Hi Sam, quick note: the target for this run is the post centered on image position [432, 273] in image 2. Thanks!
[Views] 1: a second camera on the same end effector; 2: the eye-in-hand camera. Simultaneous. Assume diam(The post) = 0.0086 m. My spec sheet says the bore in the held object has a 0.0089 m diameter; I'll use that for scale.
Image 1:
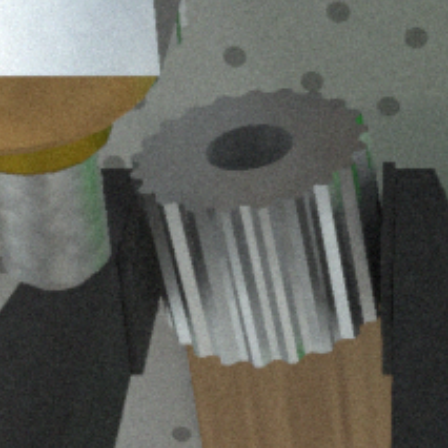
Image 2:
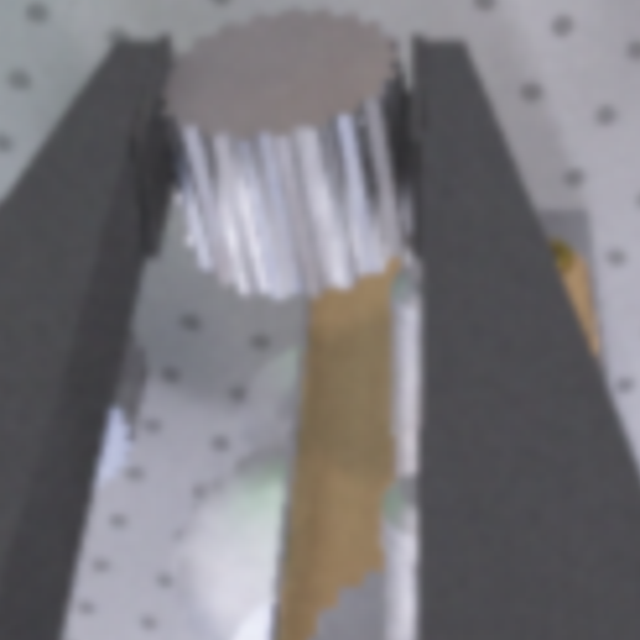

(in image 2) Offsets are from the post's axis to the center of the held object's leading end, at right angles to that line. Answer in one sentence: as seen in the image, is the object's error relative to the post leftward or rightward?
Its error is leftward.

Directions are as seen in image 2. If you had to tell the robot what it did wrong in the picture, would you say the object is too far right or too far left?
I'd say it's too far left.

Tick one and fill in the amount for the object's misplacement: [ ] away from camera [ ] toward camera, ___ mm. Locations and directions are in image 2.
Away from camera, 0.9 mm

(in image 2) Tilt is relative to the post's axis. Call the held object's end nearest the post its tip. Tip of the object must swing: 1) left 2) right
1

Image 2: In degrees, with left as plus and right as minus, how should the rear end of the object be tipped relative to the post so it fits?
-7°

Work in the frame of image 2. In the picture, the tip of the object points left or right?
right
